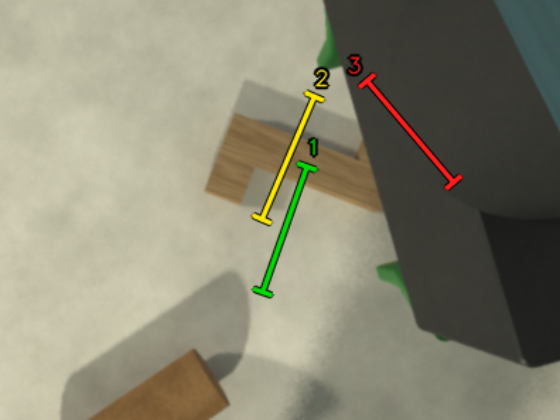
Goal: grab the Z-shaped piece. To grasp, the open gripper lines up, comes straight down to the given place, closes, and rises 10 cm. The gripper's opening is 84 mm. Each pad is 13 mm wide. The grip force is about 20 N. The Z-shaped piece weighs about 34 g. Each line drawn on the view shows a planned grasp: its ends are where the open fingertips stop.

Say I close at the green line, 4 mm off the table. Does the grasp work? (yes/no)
no
